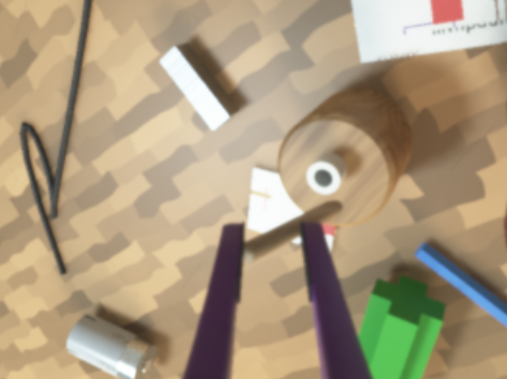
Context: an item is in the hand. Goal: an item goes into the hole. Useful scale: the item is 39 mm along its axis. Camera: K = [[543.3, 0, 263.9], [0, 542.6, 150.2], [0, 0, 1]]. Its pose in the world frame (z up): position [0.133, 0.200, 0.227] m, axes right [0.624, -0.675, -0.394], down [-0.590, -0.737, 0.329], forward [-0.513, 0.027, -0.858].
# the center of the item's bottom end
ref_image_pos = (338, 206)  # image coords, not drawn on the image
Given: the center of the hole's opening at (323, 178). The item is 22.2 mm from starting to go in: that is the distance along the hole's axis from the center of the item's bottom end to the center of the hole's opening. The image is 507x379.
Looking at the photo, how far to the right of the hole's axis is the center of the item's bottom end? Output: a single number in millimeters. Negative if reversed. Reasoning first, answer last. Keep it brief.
Tip at (338, 206), hole at (323, 178)
Gap along the axis ≈ 22.2 mm
Pushed straight in, it lands at (355, 179)
Its miss has a component of 32.7 px to the right
Scale that way ≈ 2.74 px/mm
Offset = 32.7 / 2.74 = 11.9 mm
So: 11.9
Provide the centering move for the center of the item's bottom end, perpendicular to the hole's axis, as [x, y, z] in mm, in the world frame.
[-9.2, 7.8, 0.0]
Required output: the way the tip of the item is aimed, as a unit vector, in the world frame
[0.31, -0.28, -0.91]
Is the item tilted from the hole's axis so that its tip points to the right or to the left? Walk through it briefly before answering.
Tip at (338, 206)
30 mm back along its center line: (269, 241)
If it were straight, that would be at (307, 251)
The difference has a component of 42.9 px to the left
At about 3.43 px/mm, that's 42.9 / 3.43 = 12.5 mm
Its back end leans asin(12.5 / 30) = 25° that way, so its tip points to the right
So: Right
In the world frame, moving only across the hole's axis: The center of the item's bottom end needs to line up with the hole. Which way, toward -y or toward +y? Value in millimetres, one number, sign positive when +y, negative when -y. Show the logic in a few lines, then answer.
Move to the right ≈ -11.9 mm, along [0.68, -0.73, 0.00]
Move toward the bottom of the picture ≈ 1.4 mm, along [-0.73, -0.68, 0.00]
y: -11.9 × -0.73 + 1.4 × -0.68 = 7.7 mm
So: 7.7
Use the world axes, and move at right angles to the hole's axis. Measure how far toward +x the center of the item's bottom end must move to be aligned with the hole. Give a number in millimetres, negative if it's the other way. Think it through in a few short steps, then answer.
Move to the right ≈ -11.9 mm, along [0.68, -0.73, 0.00]
Move toward the bottom of the picture ≈ 1.4 mm, along [-0.73, -0.68, 0.00]
x: -11.9 × 0.68 + 1.4 × -0.73 = -9.1 mm
So: -9.1
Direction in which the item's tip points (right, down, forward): [0.74, -0.28, 0.61]
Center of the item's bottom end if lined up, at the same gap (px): (302, 203)
